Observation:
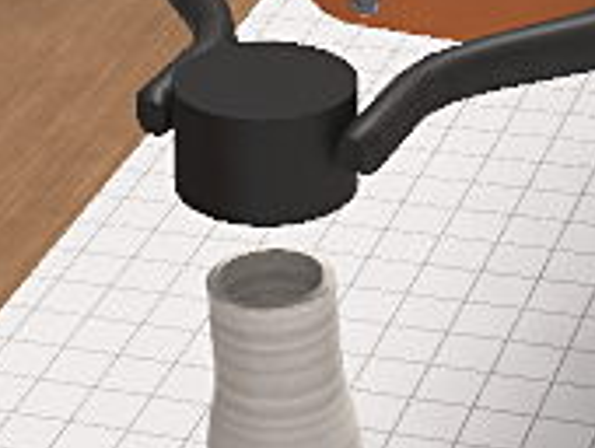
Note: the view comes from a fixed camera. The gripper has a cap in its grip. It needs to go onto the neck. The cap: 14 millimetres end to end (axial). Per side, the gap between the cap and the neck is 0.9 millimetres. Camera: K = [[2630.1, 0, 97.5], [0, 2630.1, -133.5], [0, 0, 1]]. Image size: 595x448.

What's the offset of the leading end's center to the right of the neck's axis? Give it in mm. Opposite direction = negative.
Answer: 0
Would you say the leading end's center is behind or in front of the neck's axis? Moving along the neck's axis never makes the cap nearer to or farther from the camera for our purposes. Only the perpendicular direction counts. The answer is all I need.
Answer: in front
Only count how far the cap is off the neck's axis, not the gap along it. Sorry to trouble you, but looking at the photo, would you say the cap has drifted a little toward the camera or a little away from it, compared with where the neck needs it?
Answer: toward
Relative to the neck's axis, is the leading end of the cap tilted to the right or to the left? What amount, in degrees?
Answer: left, 3°
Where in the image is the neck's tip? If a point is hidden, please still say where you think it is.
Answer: (270, 276)
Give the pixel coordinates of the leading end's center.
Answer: (266, 184)
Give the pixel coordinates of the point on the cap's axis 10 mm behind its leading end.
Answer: (265, 110)
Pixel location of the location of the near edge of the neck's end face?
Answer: (273, 310)
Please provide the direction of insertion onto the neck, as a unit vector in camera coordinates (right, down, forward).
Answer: [0.10, 0.93, 0.36]
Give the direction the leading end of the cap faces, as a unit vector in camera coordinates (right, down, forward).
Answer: [0.04, 0.94, 0.34]
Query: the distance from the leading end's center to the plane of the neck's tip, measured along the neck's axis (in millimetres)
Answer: 14 mm
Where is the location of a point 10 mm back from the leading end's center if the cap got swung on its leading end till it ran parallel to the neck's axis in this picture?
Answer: (260, 111)
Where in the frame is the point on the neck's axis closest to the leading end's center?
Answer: (262, 177)
